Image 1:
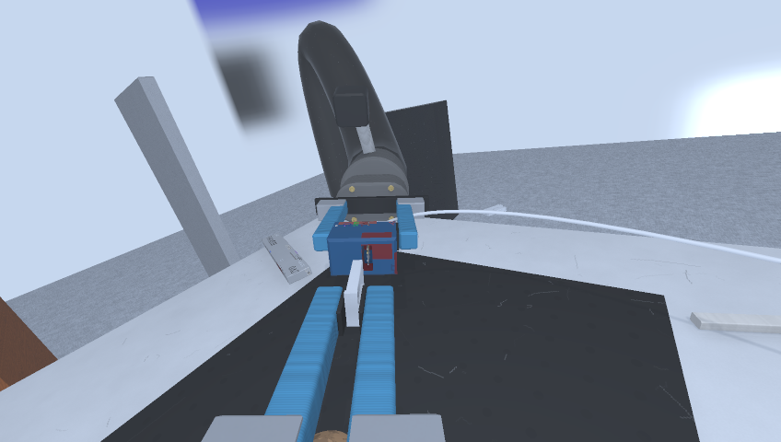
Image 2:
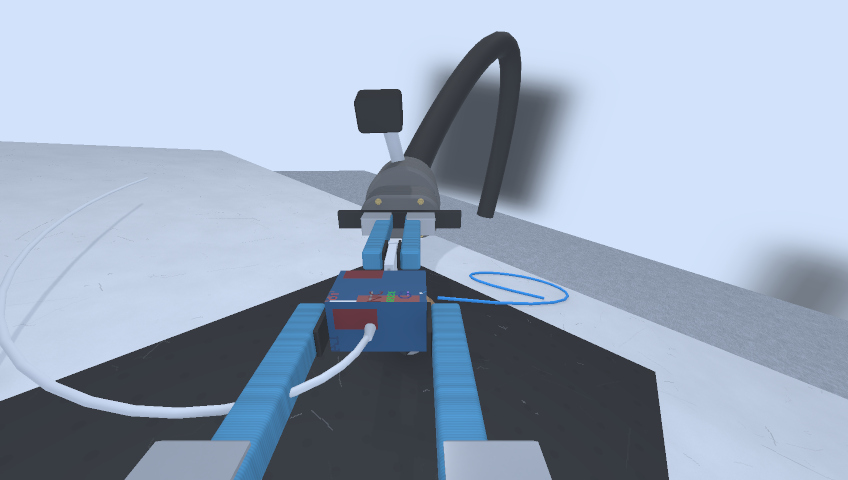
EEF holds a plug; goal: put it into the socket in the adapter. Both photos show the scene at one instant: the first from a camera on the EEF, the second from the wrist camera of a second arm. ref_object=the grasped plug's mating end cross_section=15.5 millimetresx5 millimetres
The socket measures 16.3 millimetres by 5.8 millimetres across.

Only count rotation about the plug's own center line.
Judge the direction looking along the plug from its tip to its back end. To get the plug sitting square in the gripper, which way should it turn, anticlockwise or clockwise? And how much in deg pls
0.0 degrees
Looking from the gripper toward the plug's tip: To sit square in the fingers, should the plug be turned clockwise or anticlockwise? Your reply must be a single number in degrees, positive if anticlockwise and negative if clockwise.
0.0
